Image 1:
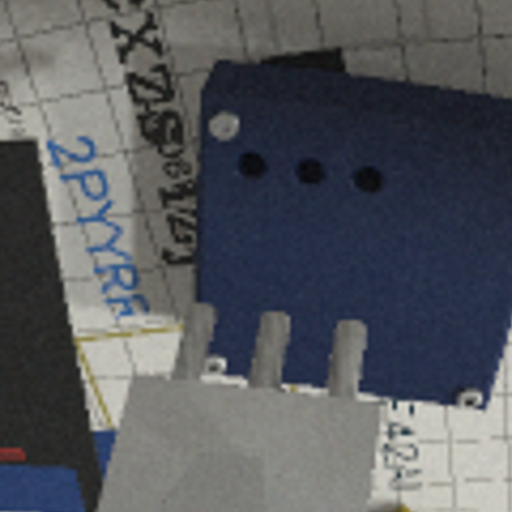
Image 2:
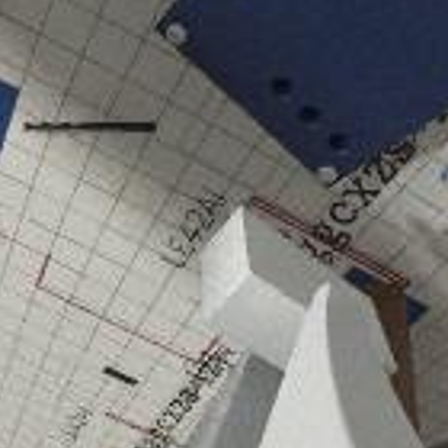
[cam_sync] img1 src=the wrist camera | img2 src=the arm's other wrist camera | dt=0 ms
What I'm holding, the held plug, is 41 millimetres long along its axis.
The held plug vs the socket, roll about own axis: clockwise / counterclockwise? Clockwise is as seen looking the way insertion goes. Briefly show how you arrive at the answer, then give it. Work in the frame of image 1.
Across its leading end, its midline runs from (189, 309) to (365, 329)
Matched to the socket, that would run from (188, 306) to (364, 332)
So it's rolled about 4° counterclockwise
Answer: counterclockwise

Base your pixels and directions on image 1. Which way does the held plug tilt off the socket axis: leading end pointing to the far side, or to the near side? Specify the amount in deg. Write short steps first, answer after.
If it were straight, the held plug would be seen about 37° from end-on
It's seen about 57° from end-on
Its tail end leans 57 - 37 = 20° to the far side, so its leading end points to the near side
Answer: 20° to the near side
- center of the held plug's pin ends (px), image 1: (276, 319)
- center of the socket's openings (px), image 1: (308, 173)
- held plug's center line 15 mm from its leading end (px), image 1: (260, 400)
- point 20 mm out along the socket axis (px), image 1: (299, 222)
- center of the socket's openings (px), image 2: (310, 116)
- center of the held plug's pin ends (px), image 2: (280, 238)
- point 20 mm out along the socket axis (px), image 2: (299, 156)
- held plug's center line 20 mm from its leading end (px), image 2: (291, 285)
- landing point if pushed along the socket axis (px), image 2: (311, 119)
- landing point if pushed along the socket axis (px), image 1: (304, 171)

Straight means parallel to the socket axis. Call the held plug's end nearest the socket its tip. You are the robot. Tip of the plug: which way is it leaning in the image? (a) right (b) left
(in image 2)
b

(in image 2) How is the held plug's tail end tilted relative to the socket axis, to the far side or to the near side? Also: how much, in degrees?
16° to the near side
